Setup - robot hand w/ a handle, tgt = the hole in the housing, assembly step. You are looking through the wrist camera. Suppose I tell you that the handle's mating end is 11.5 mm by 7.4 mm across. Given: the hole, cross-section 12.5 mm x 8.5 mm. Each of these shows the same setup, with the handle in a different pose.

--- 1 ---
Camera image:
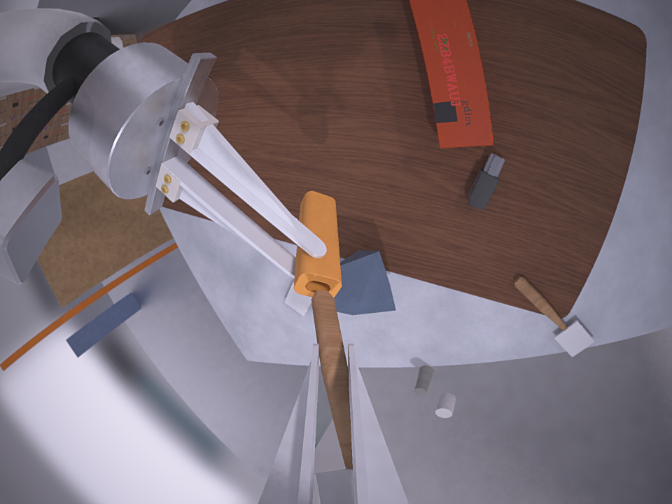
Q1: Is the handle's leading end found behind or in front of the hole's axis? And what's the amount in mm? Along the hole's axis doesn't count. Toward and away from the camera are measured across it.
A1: Behind, 0.4 mm
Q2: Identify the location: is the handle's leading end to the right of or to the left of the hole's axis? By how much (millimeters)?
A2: Right, 1.9 mm
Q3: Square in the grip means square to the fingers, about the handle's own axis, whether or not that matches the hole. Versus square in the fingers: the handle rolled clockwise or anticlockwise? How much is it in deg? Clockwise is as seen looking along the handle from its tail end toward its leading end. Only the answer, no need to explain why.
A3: Clockwise, 25 deg
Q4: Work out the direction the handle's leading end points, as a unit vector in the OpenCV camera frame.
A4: [-0.16, -0.72, 0.67]

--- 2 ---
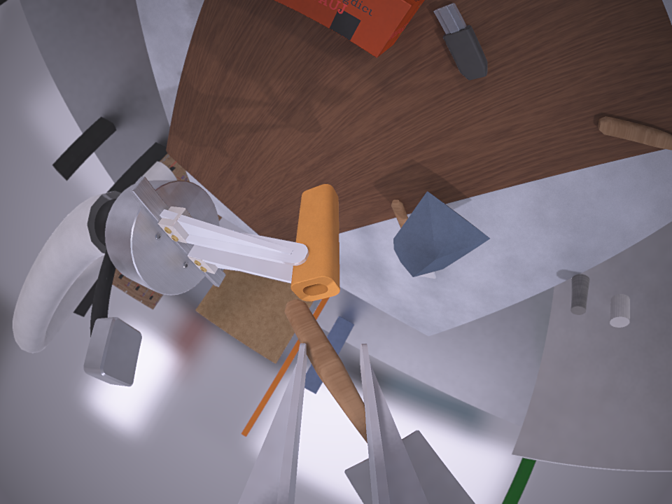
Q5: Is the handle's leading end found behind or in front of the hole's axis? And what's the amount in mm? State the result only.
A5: Behind, 7.4 mm
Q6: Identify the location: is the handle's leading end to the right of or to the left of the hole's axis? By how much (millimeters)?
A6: Left, 10.6 mm
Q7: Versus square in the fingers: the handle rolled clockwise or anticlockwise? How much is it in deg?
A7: Anticlockwise, 3 deg
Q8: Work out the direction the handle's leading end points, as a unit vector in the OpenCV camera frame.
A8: [-0.46, -0.54, 0.71]

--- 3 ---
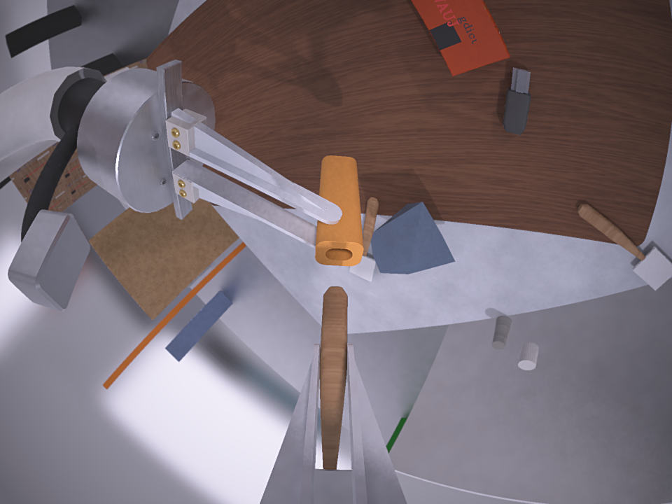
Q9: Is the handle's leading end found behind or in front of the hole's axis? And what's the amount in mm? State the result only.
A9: Behind, 12.9 mm
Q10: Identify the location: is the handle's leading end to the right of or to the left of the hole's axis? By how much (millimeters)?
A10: Left, 1.5 mm
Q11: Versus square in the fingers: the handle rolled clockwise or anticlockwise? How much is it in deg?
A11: 0 deg
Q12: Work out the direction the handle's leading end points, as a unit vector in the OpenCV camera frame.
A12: [0.03, -0.80, 0.60]

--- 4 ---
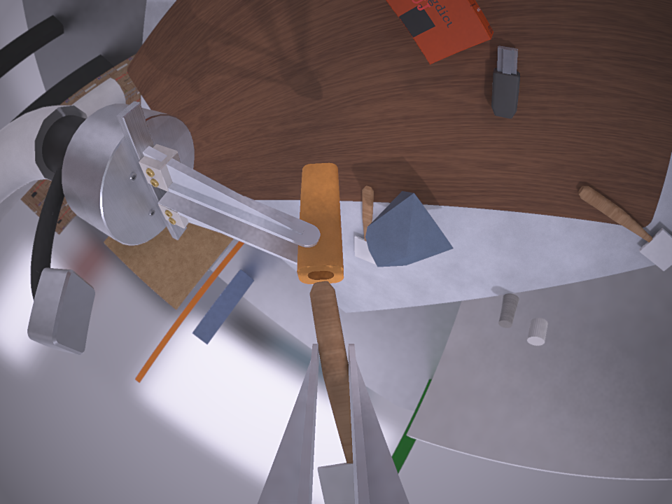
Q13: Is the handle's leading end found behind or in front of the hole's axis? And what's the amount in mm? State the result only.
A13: In front, 4.1 mm
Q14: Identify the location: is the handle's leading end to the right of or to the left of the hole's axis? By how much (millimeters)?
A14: 0.0 mm
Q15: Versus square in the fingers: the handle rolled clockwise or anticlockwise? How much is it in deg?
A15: Clockwise, 1 deg
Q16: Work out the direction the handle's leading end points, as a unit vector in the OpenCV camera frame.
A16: [-0.17, -0.91, 0.37]

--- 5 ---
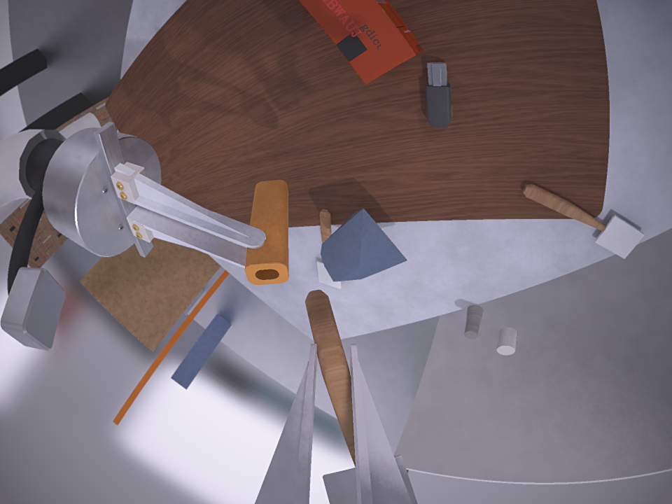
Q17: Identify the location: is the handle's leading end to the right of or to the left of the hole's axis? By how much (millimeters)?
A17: Right, 23.5 mm
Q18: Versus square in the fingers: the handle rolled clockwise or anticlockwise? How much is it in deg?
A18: 0 deg
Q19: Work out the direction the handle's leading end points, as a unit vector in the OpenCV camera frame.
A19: [-0.24, -0.73, 0.64]

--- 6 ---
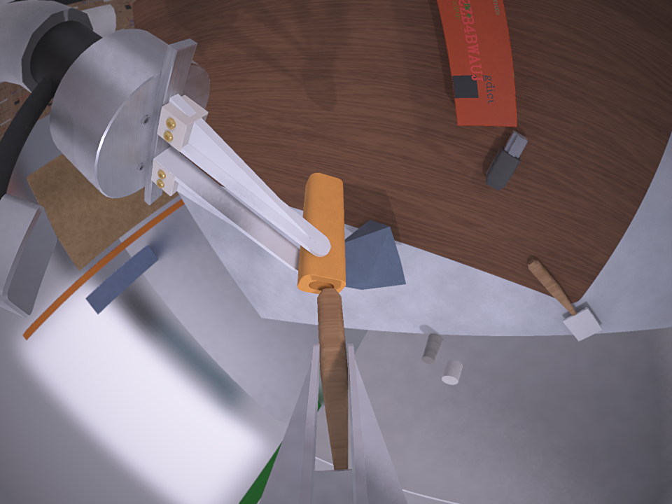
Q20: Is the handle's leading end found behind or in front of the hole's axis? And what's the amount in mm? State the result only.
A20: Behind, 1.1 mm
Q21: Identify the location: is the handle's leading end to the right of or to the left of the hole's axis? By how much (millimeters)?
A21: Right, 3.6 mm
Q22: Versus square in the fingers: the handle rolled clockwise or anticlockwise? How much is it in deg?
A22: 0 deg
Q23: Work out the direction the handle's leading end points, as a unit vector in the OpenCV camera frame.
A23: [-0.06, -0.76, 0.65]

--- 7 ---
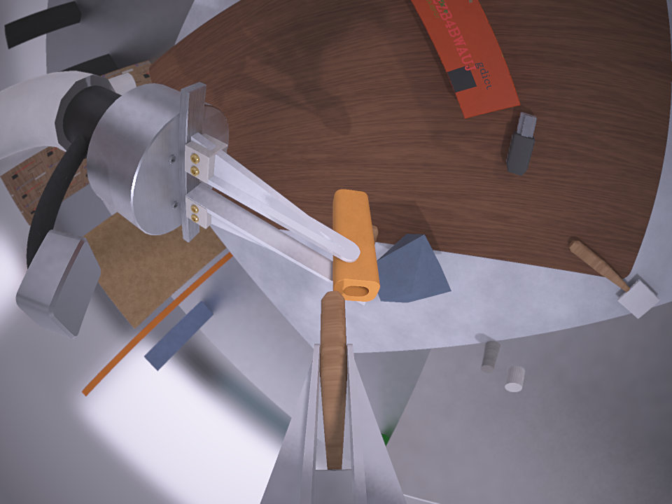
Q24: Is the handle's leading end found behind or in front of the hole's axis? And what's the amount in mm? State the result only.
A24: Behind, 1.1 mm
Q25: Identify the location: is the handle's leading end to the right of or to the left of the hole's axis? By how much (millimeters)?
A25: Left, 11.3 mm
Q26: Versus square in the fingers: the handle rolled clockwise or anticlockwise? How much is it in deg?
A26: Anticlockwise, 11 deg
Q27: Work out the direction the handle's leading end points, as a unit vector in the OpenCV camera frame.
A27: [-0.01, -0.70, 0.71]

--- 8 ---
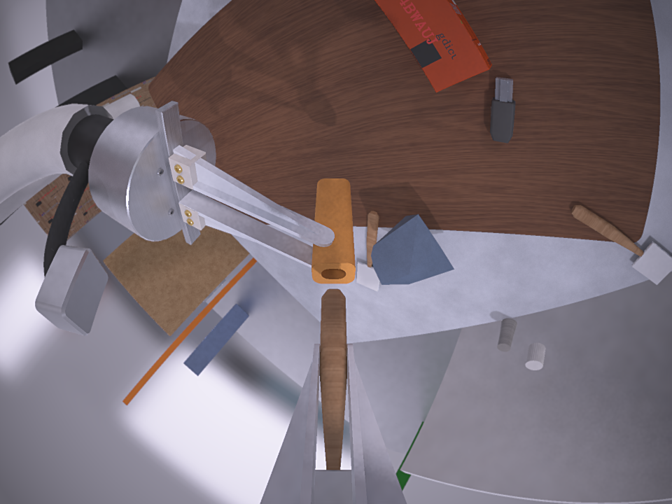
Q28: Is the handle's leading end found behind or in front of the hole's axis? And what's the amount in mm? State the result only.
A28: 0.0 mm
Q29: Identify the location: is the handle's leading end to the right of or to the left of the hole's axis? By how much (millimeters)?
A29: 0.0 mm
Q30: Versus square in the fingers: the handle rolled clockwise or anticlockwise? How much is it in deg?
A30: 0 deg
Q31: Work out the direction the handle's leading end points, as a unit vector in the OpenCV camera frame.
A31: [0.00, -0.75, 0.66]
